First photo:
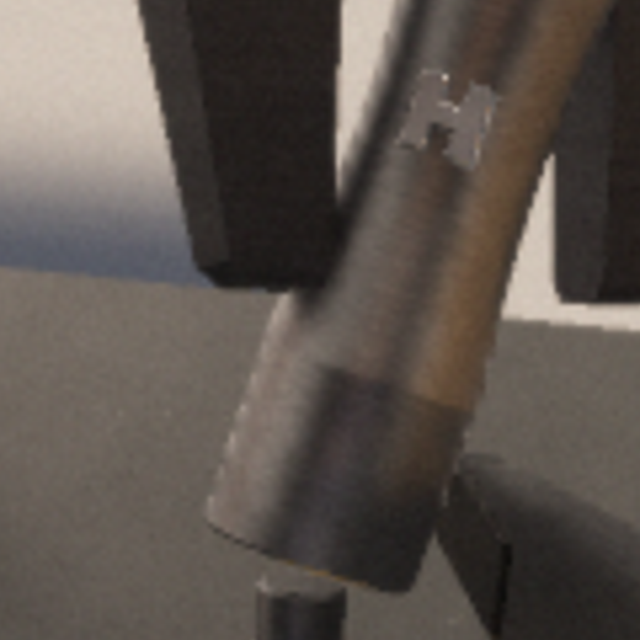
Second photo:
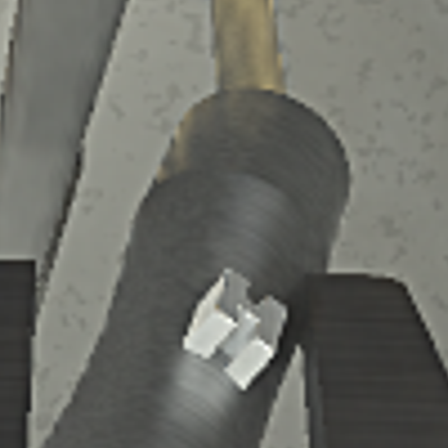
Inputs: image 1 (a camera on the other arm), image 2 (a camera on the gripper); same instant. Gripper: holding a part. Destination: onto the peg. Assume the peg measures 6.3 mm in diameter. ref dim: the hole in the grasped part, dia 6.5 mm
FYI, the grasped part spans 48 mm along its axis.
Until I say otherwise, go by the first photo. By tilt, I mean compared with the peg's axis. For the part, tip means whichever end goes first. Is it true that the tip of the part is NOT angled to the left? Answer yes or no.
no
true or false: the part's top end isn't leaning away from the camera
false
